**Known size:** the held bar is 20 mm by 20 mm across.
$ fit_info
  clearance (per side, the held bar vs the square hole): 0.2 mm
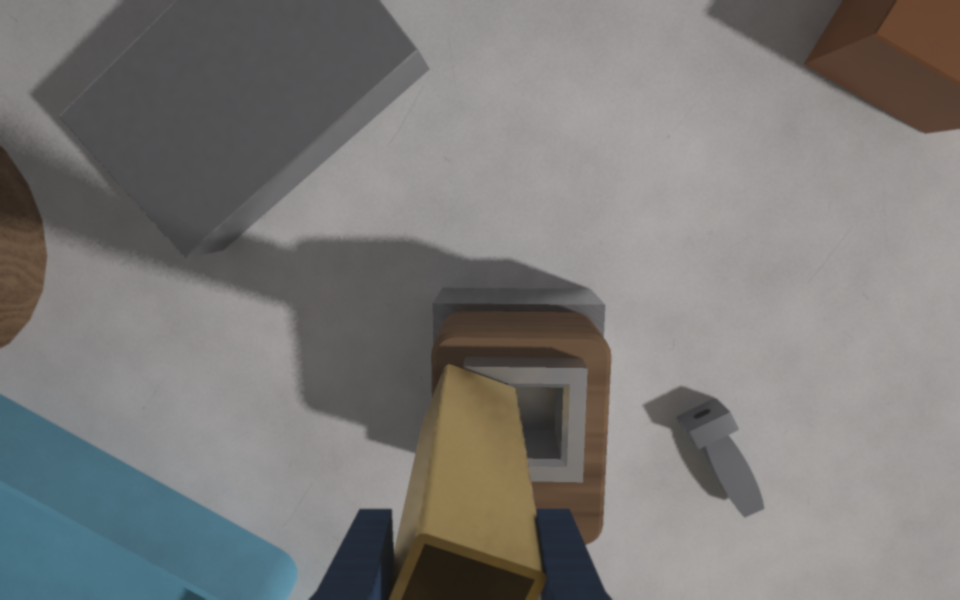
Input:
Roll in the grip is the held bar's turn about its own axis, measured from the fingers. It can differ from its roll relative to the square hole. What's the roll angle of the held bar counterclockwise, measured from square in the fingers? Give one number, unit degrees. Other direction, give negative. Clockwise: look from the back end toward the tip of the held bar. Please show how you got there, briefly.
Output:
Across its tip, its midline runs from (432, 396) to (504, 422)
Square in the fingers, that would run from (430, 409) to (506, 409)
So it's rolled about 21° clockwise
Answer: -21
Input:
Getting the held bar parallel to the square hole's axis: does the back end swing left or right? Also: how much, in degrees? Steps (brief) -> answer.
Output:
Tip at (468, 409)
50 mm back along its center line: (462, 537)
If it were straight, that would be at (451, 523)
The difference has a component of 11.6 px right
At about 5.81 px/mm, that's 11.6 / 5.81 = 2.0 mm
Its back end leans asin(2.0 / 50) = 2° that way, so its tip points left
Answer: left, 2 deg
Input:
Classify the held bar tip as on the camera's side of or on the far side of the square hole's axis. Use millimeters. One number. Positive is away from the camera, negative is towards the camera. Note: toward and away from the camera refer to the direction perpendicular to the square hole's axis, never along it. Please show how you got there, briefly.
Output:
Tip at (468, 409), square hole at (524, 425)
Gap along the axis ≈ 1.5 mm
Pushed straight in, it lands at (469, 407)
Its miss has a component of 16.6 px towards the camera
Scale that way ≈ 3.55 px/mm
Offset = 16.6 / 3.55 = 4.7 mm
Answer: -4.7
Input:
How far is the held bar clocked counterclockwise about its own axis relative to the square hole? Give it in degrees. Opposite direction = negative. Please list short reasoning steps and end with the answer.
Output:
Across its tip, its midline runs from (432, 396) to (504, 422)
Matched to the square hole, that would run from (430, 409) to (506, 409)
So it's rolled about 21° clockwise
Answer: -21
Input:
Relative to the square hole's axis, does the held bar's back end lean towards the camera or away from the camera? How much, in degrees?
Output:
away, 3 deg
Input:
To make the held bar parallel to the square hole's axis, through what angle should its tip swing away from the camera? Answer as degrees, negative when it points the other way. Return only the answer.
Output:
3
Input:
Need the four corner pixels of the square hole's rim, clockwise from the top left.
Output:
(485, 388), (564, 389), (561, 461), (485, 460)
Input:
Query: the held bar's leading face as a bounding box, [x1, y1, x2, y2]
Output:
[419, 362, 518, 453]
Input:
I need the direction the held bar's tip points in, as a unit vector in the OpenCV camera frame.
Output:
[0.00, -0.25, 0.97]
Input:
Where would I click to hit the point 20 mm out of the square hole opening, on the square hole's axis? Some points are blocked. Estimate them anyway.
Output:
(527, 462)
